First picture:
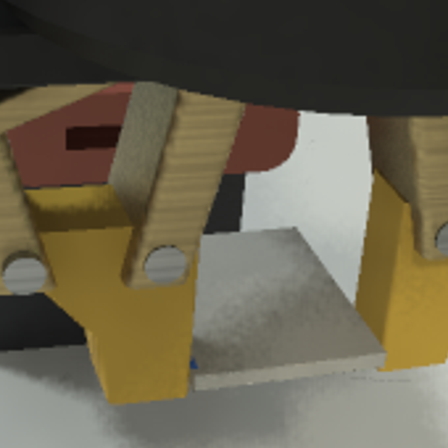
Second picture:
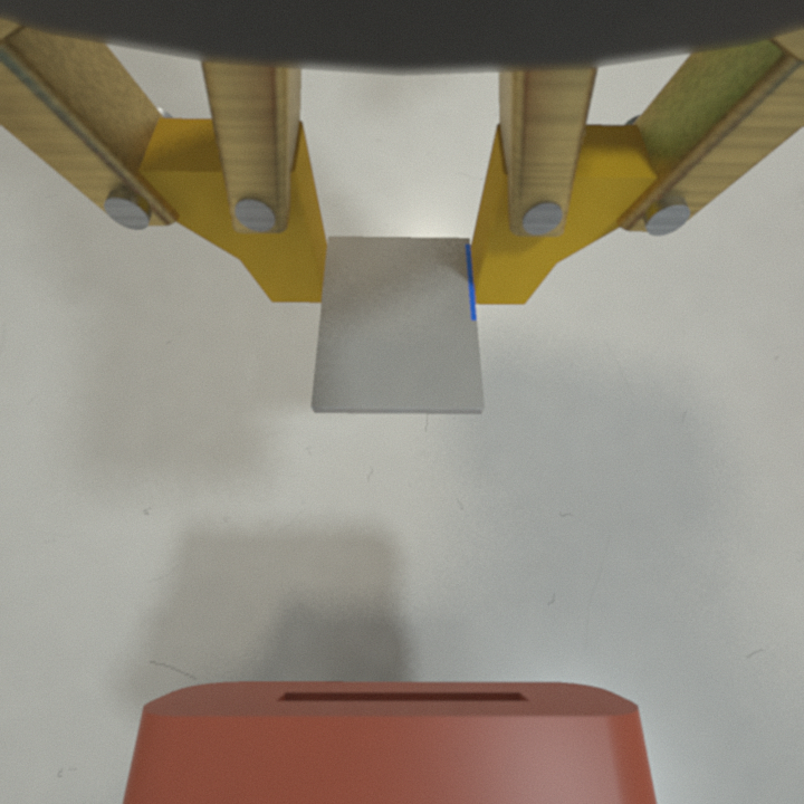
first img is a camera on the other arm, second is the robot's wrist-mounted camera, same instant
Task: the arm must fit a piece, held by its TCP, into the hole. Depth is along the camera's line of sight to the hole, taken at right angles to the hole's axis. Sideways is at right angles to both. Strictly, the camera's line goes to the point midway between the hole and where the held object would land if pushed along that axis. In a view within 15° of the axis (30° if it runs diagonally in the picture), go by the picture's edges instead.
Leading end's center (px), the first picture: (212, 239)
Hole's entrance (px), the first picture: (146, 134)
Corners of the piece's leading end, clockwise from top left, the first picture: (127, 239), (295, 226), (294, 239), (126, 253)
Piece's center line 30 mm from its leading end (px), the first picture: (287, 363)
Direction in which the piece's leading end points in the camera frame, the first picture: [-0.31, -0.38, 0.87]
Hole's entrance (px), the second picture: (403, 696)
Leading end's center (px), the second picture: (397, 411)
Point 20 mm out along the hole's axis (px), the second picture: (403, 505)
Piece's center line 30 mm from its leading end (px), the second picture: (399, 249)
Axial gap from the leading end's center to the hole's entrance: 33.1 mm
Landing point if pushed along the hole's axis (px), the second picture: (395, 695)
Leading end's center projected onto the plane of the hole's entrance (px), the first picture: (151, 136)
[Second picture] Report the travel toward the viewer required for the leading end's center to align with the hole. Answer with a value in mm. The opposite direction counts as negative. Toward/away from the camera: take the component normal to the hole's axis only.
0.4
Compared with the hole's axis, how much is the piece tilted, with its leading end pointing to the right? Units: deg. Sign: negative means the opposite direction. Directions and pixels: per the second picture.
0.0
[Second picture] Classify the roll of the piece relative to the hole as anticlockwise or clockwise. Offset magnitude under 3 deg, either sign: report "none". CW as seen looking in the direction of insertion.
none
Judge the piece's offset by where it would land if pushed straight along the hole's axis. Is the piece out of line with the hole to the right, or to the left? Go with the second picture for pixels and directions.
left
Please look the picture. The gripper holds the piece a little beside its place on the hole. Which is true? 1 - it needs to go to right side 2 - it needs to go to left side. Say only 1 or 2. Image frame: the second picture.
1
